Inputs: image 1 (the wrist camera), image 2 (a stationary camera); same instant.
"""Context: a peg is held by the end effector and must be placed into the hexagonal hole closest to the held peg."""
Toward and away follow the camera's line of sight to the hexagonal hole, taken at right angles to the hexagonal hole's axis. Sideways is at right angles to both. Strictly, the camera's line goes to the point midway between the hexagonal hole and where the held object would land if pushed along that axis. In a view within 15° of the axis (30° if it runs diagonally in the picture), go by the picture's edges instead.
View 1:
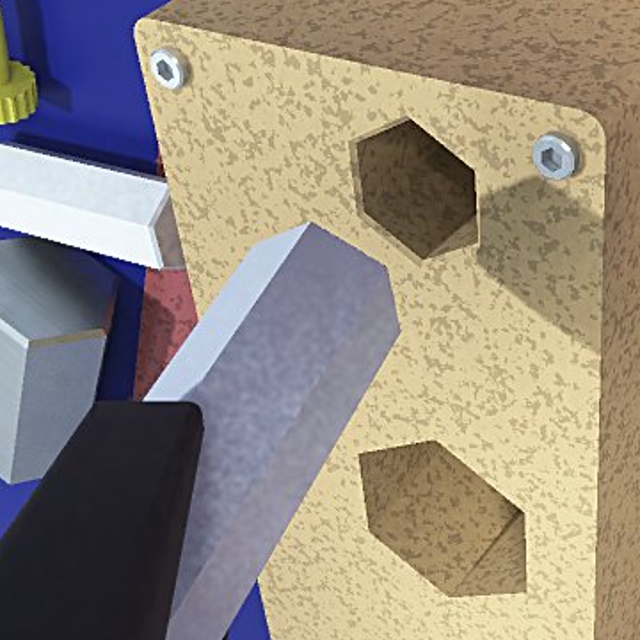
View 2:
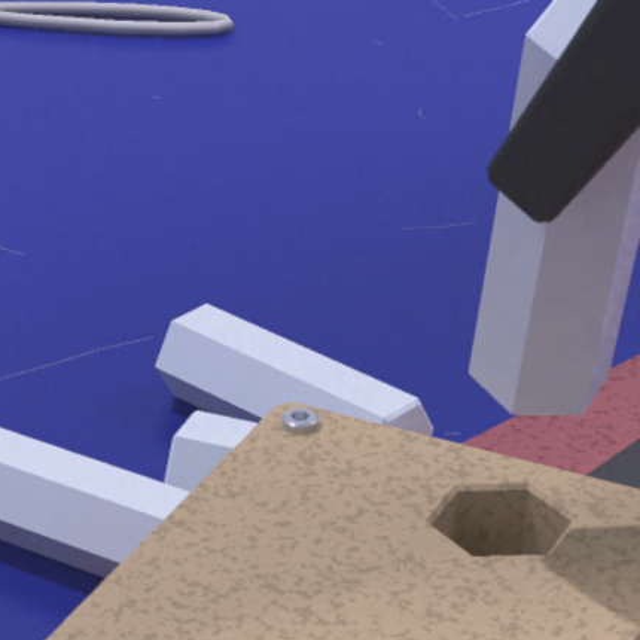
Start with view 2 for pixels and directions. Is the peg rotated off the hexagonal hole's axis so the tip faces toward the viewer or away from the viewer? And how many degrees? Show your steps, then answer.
If it were straight, the peg would be seen about 61° from end-on
It's seen about 50° from end-on
Its tail end leans 61 - 50 = 11° toward the viewer, so its tip points away from the viewer
Answer: Away, 11 degrees
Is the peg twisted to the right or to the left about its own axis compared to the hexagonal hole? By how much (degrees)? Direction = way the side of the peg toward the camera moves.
0 degrees
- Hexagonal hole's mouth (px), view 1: (414, 195)
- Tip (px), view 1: (330, 284)
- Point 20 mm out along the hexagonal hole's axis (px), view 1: (317, 281)
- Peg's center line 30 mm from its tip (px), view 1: (195, 493)
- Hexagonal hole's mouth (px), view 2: (501, 518)
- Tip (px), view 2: (537, 378)
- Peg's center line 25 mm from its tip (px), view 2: (568, 220)
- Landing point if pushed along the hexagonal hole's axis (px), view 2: (526, 519)
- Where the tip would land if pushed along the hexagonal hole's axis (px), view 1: (434, 190)
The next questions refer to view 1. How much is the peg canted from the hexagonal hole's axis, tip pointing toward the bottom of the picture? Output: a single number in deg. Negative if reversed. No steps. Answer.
-11
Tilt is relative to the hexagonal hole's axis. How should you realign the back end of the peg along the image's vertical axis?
Tilt it up
